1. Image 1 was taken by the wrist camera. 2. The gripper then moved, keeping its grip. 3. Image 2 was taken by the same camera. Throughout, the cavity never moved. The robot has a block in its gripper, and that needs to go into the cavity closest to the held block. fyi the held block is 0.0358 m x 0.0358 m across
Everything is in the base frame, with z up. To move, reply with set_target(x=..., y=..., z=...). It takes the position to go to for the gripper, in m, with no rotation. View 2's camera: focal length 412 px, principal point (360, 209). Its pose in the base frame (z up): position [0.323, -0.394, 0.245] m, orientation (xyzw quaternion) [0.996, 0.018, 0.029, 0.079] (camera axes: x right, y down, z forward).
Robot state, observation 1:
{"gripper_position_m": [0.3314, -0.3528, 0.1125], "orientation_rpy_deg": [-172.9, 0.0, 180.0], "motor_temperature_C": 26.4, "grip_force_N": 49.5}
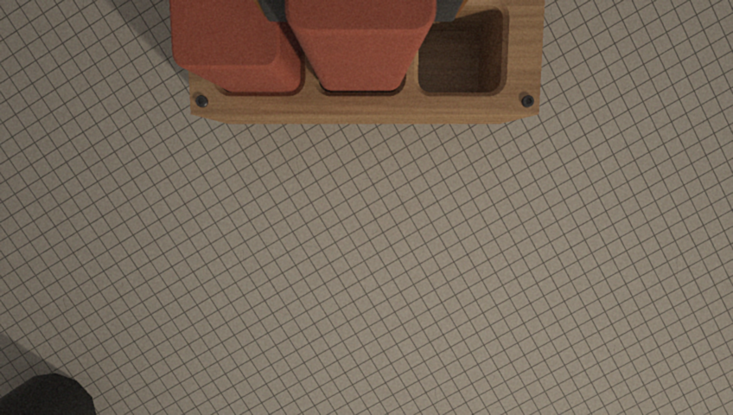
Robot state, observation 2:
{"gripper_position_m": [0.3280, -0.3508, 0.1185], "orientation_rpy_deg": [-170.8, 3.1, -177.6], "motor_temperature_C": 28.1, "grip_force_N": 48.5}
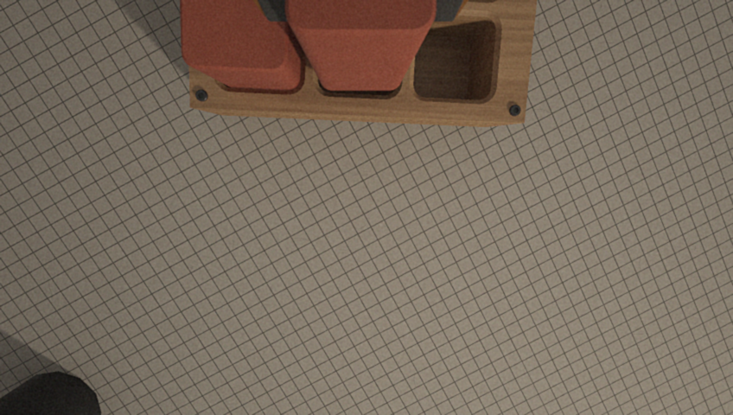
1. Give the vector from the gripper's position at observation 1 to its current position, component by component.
[-0.0034, 0.0020, 0.0060]
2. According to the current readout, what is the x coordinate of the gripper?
0.3280
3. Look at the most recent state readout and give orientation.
[-170.8, 3.1, -177.6]
